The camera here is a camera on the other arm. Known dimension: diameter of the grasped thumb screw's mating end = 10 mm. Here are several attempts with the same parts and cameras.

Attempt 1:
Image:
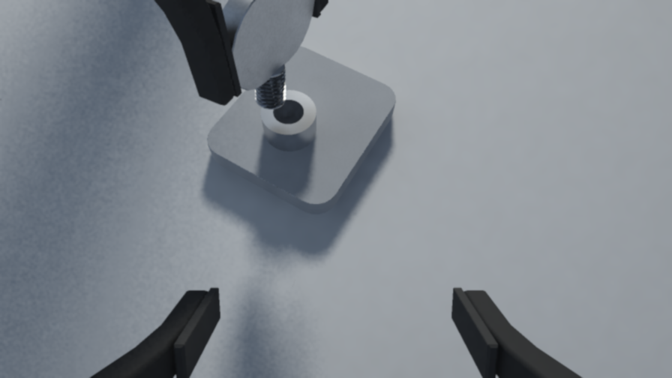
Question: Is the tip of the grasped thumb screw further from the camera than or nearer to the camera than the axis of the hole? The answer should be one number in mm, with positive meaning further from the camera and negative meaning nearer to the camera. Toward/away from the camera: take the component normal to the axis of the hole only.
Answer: -2.7
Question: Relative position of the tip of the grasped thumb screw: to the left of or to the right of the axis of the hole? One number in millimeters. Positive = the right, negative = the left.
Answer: -5.7
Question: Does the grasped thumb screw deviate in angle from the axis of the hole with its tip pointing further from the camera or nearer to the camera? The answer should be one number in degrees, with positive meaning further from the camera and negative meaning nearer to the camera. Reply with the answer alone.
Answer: -8
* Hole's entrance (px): (288, 111)

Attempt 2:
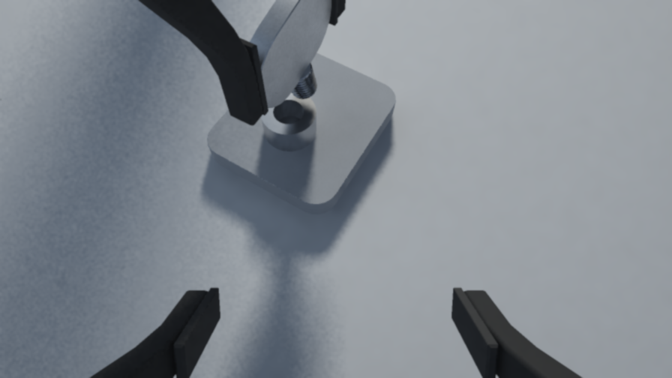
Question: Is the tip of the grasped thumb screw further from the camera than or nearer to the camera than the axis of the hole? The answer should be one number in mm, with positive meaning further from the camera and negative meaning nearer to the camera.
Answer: 7.8
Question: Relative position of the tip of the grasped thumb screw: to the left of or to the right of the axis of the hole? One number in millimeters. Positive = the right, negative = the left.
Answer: 6.2
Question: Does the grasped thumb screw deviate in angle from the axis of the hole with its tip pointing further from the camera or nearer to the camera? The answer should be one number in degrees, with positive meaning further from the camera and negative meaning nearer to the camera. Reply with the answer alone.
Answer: 12
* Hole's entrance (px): (288, 111)

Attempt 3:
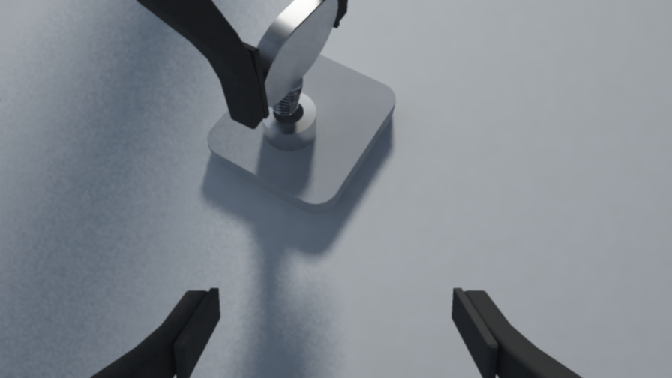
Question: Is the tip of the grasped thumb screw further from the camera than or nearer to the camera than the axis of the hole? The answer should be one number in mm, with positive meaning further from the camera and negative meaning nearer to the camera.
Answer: 0.5
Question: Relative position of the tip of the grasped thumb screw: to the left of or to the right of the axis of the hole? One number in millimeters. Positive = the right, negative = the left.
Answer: -1.3
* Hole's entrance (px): (288, 111)

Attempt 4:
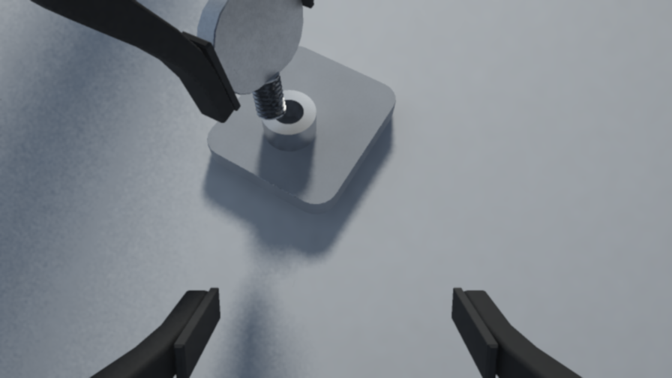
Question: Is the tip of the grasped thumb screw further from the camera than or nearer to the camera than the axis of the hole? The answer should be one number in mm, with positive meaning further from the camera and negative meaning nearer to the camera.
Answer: -6.6
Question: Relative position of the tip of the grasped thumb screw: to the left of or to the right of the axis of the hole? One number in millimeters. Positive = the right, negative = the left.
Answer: -5.8
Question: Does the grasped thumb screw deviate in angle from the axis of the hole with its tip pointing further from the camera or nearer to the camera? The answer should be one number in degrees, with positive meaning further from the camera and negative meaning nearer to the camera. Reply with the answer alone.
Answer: -18
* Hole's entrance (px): (288, 111)

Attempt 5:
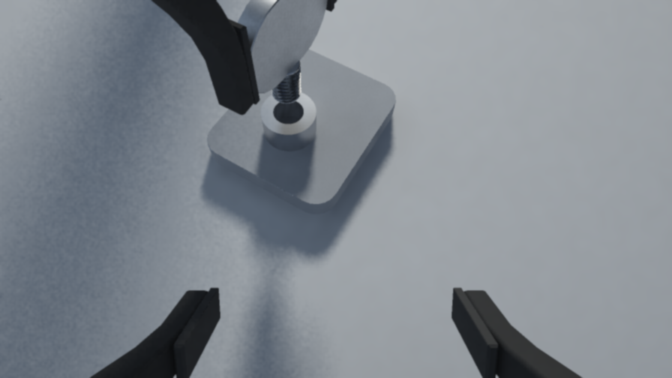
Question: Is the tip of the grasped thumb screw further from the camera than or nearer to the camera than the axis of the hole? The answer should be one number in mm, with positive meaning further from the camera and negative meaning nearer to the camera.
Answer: 0.0
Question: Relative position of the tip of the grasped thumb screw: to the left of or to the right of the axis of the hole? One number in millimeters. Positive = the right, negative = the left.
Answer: -0.1
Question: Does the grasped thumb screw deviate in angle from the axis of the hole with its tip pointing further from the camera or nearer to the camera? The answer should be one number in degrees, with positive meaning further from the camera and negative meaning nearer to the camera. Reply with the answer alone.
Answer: 0
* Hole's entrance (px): (288, 111)

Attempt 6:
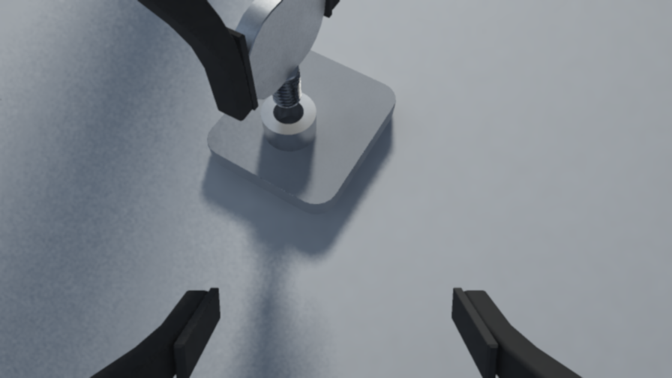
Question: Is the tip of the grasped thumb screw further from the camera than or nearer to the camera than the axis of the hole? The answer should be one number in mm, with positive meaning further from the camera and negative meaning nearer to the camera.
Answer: 0.0
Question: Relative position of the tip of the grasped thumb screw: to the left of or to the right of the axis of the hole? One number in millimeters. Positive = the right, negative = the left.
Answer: 0.0
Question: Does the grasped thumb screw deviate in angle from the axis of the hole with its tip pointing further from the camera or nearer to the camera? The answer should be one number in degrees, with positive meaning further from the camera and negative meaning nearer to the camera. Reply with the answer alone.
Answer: 0
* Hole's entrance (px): (288, 111)
